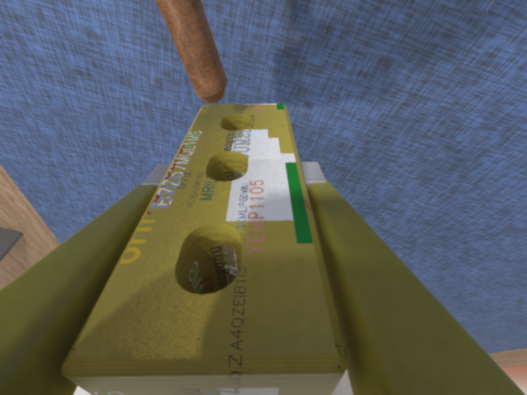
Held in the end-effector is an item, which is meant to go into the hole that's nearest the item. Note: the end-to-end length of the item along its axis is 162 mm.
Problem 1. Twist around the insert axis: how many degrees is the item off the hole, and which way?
6°, clockwise
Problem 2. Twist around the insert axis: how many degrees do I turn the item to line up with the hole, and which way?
6°, counterclockwise
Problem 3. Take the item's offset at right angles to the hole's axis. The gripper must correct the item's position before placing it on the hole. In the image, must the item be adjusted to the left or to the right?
To the right
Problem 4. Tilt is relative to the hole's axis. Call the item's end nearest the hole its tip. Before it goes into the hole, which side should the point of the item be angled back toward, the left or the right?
It should be angled back toward the left.
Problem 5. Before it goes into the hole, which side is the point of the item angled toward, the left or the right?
It's angled toward the right.
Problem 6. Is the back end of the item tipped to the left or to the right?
left
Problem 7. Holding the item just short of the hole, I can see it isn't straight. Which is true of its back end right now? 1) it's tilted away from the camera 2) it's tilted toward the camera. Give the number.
2
